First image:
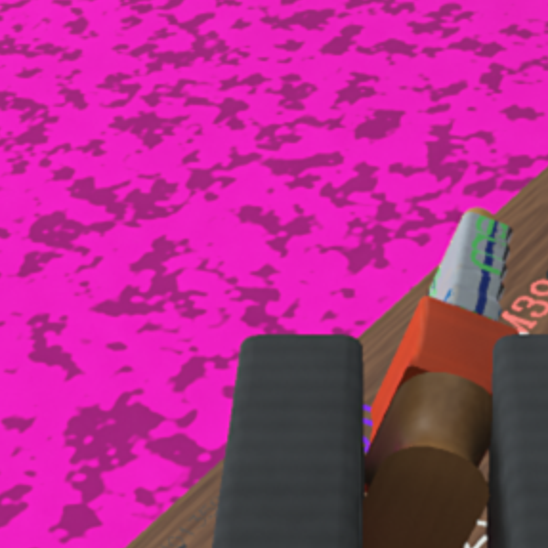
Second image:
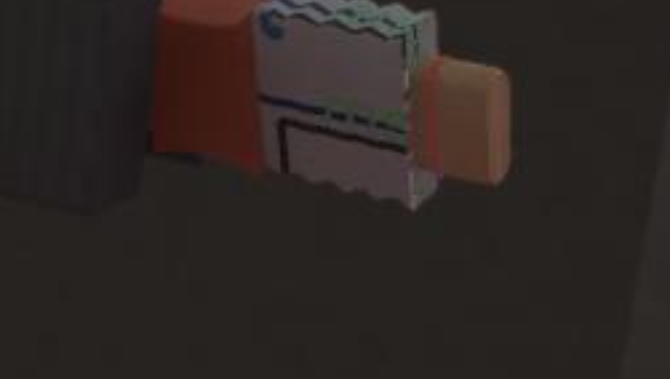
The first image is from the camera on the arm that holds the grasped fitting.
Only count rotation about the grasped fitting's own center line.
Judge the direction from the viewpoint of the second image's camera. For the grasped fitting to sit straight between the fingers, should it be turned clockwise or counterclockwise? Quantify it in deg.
20 degrees clockwise
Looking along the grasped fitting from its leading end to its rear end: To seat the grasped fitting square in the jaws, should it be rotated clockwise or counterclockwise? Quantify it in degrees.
20 degrees clockwise
